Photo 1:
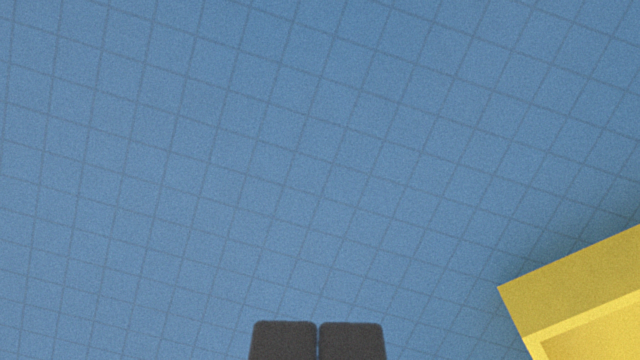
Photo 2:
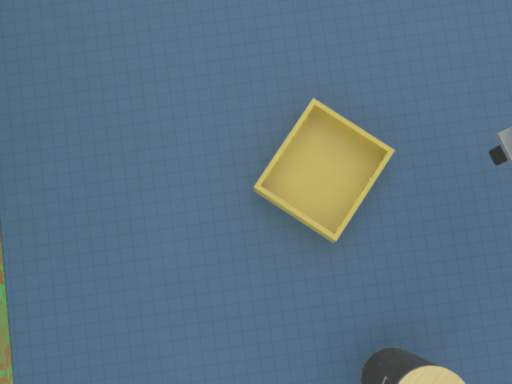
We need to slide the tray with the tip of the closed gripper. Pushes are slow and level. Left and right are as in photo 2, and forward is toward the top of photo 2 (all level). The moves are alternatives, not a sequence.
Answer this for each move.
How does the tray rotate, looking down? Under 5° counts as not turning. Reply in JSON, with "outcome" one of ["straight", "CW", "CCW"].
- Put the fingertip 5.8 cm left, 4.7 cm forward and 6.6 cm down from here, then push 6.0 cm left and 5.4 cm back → {"outcome": "CW"}
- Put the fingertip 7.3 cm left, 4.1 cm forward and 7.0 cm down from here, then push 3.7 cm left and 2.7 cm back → {"outcome": "straight"}
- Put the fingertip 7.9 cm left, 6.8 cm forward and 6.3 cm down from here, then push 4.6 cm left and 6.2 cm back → {"outcome": "straight"}
